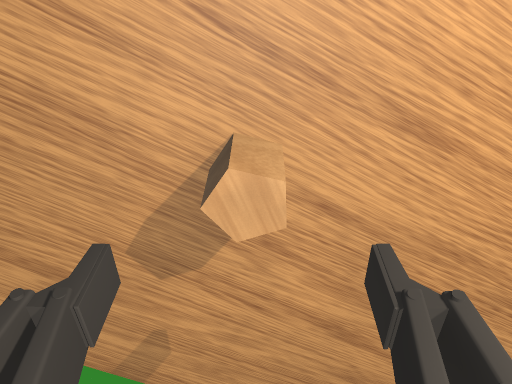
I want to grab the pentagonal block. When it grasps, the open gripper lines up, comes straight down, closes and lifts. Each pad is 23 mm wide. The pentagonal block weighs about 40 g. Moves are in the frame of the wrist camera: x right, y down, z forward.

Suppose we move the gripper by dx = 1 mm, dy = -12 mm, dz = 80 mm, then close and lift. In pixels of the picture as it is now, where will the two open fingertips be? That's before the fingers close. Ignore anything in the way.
[163, 222] and [332, 222]

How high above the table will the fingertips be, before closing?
16 mm

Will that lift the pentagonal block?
No.
